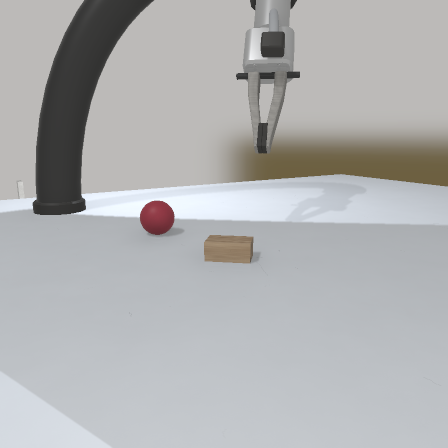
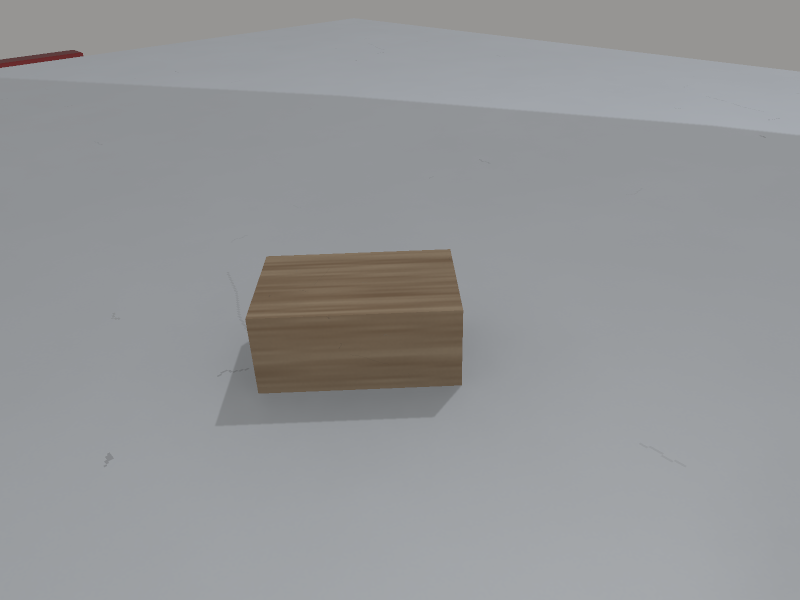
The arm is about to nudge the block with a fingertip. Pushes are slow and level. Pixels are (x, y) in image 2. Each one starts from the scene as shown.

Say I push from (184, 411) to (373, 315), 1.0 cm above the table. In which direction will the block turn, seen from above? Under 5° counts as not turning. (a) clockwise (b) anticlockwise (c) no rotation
a

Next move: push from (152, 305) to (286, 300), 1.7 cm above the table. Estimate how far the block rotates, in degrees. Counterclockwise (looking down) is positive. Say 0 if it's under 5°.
0

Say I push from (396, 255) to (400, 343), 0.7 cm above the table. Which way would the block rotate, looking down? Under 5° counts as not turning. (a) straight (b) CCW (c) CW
c

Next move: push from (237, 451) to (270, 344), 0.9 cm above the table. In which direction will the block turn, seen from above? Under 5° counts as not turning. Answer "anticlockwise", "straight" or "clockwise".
clockwise

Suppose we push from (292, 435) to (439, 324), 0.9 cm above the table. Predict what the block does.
It slides, and turns counterclockwise by about 30° (seen from above).

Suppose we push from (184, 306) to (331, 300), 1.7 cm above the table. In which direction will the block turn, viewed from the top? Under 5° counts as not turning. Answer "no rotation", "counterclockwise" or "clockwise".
no rotation

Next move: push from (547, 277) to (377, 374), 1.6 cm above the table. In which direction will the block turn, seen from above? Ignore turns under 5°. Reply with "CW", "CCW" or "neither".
CW

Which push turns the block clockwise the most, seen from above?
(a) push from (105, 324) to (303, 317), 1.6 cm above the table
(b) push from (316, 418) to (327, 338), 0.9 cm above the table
(b)
